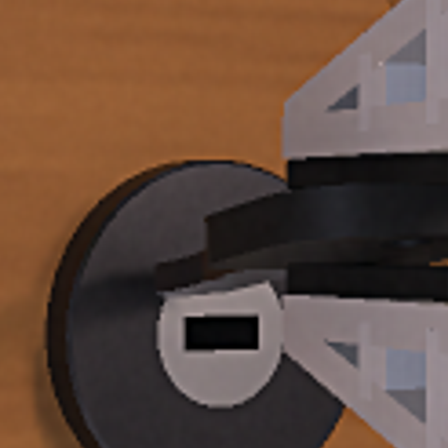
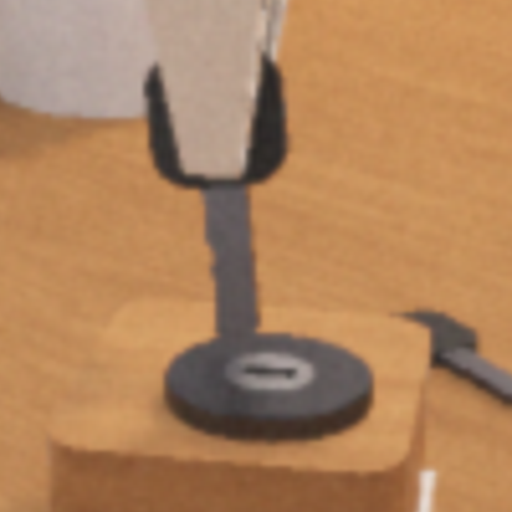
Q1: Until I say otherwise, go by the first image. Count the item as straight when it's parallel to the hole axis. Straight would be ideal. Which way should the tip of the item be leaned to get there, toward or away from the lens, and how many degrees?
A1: Toward the lens, 8°

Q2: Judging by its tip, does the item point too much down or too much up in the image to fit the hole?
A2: down

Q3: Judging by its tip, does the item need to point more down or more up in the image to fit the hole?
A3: up

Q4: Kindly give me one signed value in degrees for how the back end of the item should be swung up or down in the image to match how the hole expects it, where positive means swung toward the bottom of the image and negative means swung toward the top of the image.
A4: +7°

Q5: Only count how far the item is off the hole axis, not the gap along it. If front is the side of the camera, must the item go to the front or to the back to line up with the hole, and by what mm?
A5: To the back, 6.1 mm.

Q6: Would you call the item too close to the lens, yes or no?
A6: Yes

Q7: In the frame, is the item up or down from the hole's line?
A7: It's up from the line in the frame.
